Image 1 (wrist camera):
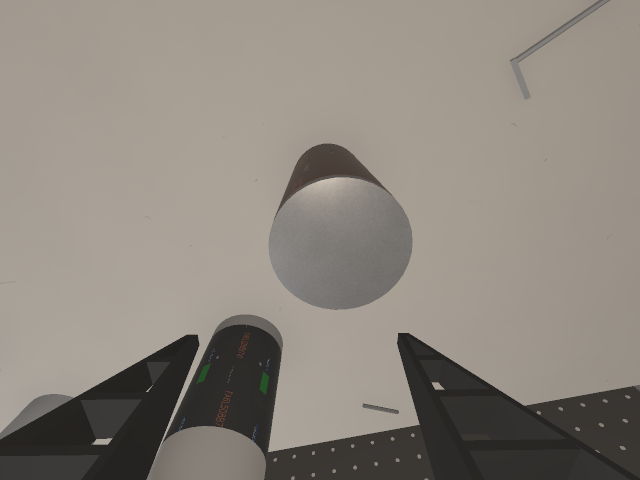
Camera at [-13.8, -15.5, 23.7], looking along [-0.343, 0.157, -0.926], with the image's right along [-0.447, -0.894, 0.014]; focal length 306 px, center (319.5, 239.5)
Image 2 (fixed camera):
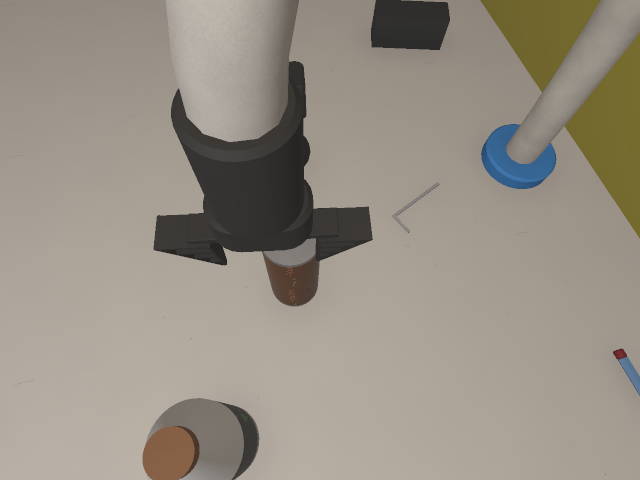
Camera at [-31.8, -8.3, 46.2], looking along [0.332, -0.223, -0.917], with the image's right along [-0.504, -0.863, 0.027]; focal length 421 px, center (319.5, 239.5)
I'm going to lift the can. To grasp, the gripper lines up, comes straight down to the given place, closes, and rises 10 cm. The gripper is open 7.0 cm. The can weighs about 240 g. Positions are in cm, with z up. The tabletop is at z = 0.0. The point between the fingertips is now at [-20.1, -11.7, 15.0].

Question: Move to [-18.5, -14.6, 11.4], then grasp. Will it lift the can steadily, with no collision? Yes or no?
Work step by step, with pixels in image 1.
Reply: Open fingertips: [264, 229] and [427, 229]
Their height above the table: 11.4 cm
Way in: clear.
The fingers overlap it by 2.0 cm from their tips.
Width at the pads: 5.2 cm
Once gripped, the pads press on it head-on.
Weight: about 240 g
Center of mass: [331, 201], 0.1 cm horizontally from the middle of where it's gripped
The pads can hold that.
Answer: Yes
